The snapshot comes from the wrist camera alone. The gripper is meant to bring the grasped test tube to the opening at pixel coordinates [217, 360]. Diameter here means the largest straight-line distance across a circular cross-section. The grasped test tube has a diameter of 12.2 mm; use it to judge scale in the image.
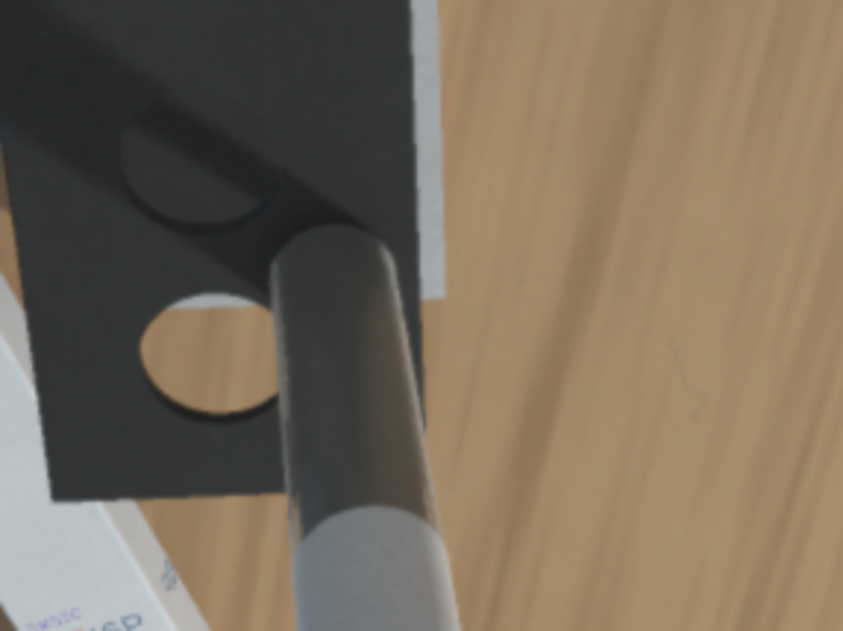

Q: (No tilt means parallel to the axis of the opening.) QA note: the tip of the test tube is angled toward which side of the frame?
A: Left
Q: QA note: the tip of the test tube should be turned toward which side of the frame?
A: Right
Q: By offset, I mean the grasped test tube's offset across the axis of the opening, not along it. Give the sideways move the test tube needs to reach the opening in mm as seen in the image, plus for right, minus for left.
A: -10.7 mm
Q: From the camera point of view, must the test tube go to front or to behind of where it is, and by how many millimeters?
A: To behind, 11.1 mm
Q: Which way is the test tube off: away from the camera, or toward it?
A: toward
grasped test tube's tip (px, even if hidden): (331, 273)
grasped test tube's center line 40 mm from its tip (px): (365, 530)
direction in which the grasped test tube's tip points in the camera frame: [-0.11, -0.48, 0.87]
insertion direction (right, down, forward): [-0.03, -0.49, 0.87]
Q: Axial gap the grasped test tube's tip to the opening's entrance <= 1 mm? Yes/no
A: yes
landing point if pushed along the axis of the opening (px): (331, 270)
